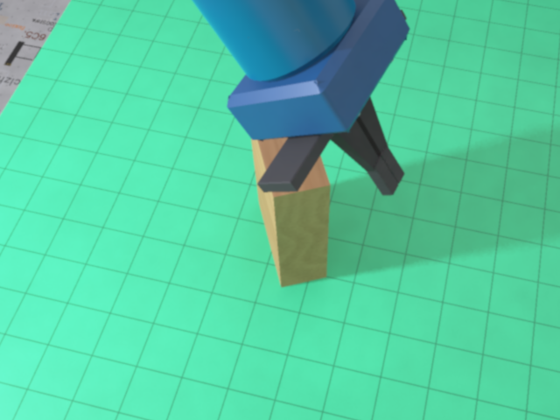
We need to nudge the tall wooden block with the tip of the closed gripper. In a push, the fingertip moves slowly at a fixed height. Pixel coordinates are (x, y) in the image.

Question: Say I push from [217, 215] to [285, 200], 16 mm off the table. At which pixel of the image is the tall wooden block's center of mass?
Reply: [289, 195]

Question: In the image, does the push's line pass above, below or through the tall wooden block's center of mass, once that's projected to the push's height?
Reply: Above it

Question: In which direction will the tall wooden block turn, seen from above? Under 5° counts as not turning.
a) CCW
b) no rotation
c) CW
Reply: c
